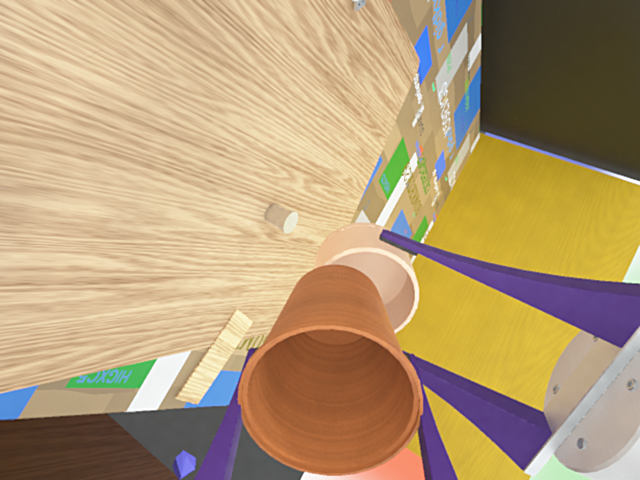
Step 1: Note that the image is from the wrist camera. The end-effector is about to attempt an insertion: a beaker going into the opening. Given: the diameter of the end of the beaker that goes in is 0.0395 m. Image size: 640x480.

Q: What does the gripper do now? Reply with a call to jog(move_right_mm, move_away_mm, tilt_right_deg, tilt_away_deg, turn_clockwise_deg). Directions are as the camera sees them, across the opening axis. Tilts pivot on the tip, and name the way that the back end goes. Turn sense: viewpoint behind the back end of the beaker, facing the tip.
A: jog(12.7, -3.1, 1, 2, 0)

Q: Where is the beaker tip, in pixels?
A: (335, 306)

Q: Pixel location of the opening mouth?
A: (364, 297)

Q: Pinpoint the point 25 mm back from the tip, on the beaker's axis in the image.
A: (333, 338)

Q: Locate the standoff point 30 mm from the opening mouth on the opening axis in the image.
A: (368, 337)

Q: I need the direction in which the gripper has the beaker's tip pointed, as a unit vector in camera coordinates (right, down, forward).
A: [0.06, -0.35, 0.93]

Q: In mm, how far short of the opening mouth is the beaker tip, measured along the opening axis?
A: 2.1 mm

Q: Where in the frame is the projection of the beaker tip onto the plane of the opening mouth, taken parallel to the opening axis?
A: (335, 303)

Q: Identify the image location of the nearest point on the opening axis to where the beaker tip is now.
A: (364, 299)
